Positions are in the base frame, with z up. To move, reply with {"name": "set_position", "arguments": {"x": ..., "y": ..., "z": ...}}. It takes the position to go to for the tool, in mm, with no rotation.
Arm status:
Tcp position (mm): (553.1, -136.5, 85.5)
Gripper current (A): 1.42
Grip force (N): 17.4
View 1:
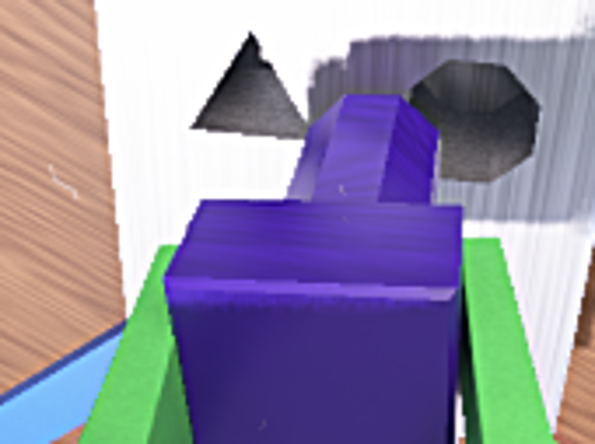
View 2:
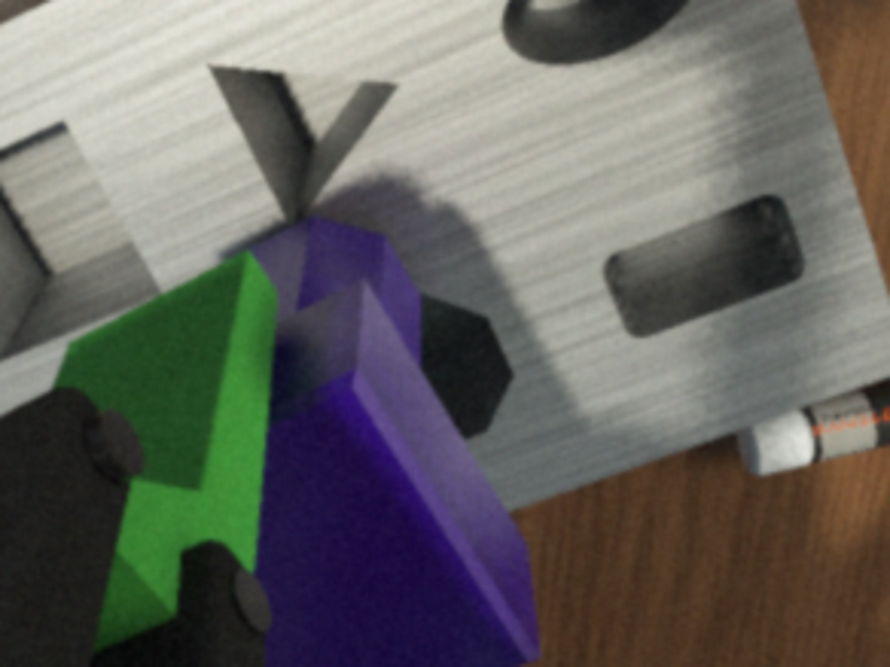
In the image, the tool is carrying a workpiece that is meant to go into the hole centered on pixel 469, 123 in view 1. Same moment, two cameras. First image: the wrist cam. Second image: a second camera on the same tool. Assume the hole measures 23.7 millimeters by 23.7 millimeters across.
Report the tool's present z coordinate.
85.5
